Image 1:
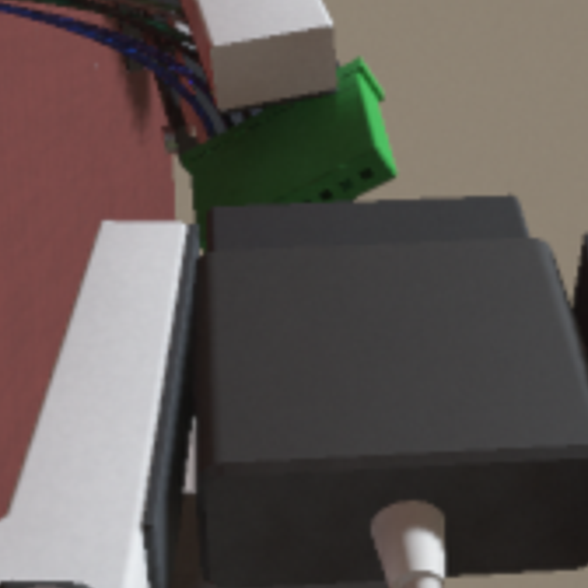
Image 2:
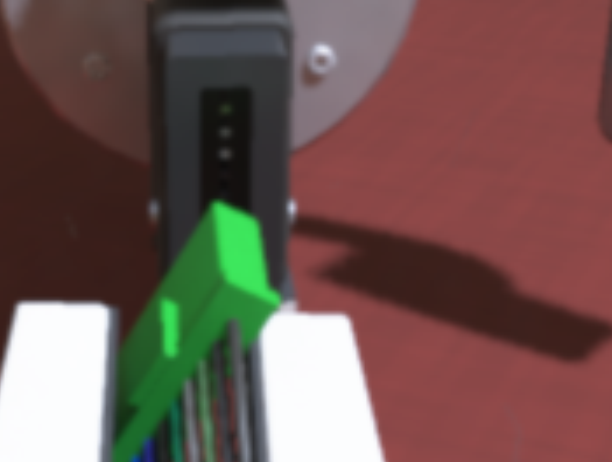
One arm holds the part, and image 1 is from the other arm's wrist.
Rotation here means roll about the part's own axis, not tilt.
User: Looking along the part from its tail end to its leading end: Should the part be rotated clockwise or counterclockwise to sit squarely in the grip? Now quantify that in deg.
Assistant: counterclockwise, 26 degrees

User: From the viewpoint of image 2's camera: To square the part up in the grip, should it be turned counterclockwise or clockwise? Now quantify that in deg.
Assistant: counterclockwise, 26 degrees

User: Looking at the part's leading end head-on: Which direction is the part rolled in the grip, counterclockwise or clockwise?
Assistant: counterclockwise

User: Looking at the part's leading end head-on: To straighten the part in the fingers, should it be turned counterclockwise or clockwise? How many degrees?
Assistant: clockwise, 26 degrees
